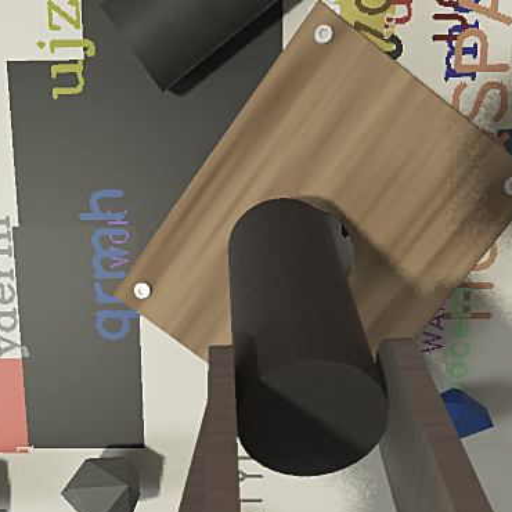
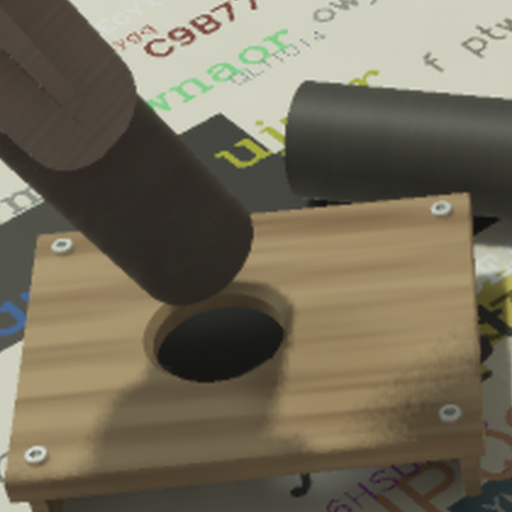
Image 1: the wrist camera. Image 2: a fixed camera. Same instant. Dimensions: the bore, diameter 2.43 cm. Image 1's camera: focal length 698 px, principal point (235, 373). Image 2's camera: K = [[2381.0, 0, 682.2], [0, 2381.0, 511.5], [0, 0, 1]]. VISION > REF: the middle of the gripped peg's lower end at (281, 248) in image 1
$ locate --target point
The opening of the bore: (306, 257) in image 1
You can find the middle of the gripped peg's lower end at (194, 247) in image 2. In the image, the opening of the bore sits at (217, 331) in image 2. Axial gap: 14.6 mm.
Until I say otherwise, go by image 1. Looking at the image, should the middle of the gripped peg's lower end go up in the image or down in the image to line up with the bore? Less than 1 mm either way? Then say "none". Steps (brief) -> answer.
Tip at (281, 248), bore at (306, 257)
Gap along the axis ≈ 14.6 mm
Pushed straight in, it lands at (279, 246)
Its miss has a component of 11.7 px up in the image
Scale that way ≈ 4.13 px/mm
Offset = 11.7 / 4.13 = 2.8 mm
Final answer: down
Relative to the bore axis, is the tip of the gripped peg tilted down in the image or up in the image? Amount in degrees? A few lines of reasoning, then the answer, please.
Tip at (281, 248)
50 mm back along its center line: (305, 384)
If it were straight, that would be at (290, 261)
The difference has a component of 126.5 px down in the image
At about 6.15 px/mm, that's 126.5 / 6.15 = 20.6 mm
Its back end leans asin(20.6 / 50) = 24° that way, so its tip points up in the image
Final answer: up, 24°
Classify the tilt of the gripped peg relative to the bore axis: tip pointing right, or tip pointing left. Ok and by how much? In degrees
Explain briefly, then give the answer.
Tip at (281, 248)
50 mm back along its center line: (305, 384)
If it were straight, that would be at (290, 261)
The difference has a component of 18.7 px right
At about 6.22 px/mm, that's 18.7 / 6.22 = 3.0 mm
Its back end leans asin(3.0 / 50) = 3° that way, so its tip points left
Final answer: left, 3°
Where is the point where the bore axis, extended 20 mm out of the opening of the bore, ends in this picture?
(312, 262)
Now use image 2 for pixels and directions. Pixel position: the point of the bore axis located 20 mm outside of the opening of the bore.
(196, 248)
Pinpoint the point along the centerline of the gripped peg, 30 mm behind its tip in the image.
(108, 163)
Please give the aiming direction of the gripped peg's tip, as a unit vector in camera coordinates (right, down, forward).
[0.31, 0.38, 0.87]
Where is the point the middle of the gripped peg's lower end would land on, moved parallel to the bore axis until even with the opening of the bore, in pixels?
(209, 306)
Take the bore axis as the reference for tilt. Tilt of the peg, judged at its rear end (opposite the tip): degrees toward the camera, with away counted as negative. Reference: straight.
14°
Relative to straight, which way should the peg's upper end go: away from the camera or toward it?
Its upper end should go away from the camera.
